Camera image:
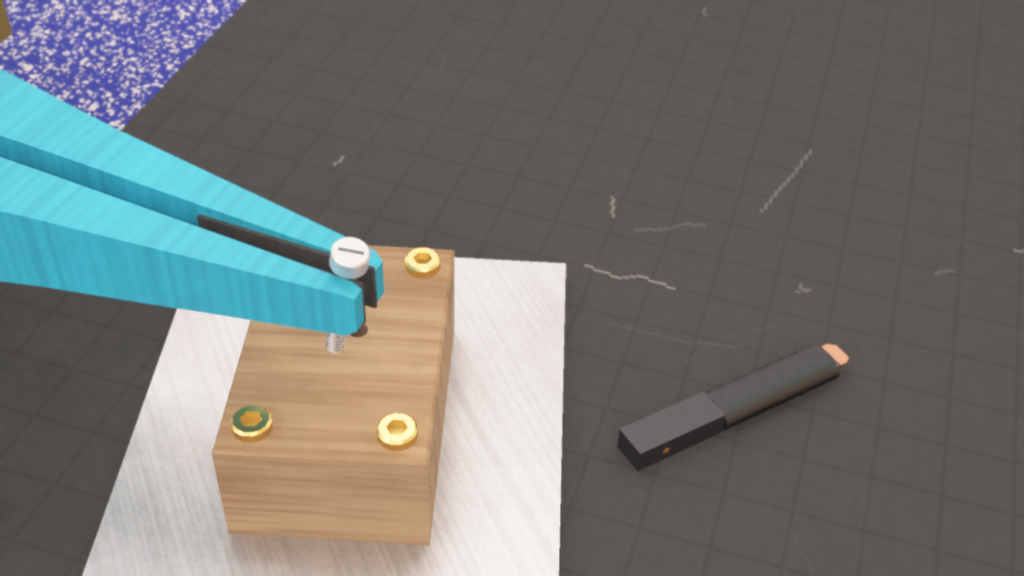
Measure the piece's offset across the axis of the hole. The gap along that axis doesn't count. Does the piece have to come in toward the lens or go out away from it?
out
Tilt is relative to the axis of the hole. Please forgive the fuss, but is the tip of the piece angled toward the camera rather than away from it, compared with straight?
No
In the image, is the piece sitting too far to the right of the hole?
No
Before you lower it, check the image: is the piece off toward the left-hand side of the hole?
Yes
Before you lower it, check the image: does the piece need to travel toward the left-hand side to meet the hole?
No
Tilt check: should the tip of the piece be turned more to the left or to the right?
right
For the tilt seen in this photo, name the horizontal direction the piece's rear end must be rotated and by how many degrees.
Left, 9°
